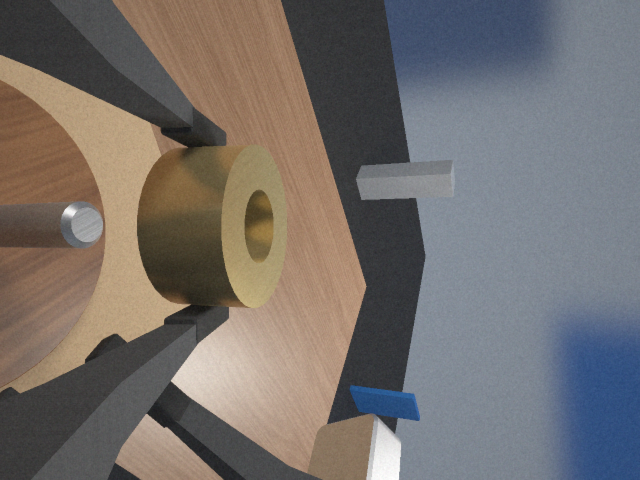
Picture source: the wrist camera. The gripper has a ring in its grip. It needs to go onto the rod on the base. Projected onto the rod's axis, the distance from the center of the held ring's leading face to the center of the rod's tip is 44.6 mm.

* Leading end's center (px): [188, 225]
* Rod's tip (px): [87, 224]
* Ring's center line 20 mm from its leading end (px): [258, 226]
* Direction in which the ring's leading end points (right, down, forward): [-0.97, -0.01, 0.24]
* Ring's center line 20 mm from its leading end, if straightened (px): [253, 225]
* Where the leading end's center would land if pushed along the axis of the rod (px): [69, 227]
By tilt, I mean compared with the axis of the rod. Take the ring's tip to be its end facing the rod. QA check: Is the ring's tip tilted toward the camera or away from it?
The tip is tilted 8° toward the camera.
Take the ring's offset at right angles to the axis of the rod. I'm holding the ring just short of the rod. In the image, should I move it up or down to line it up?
up
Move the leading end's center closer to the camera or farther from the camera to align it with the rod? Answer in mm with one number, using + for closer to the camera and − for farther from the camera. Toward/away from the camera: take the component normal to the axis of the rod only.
-6
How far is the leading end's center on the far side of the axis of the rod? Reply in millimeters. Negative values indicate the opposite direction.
-6
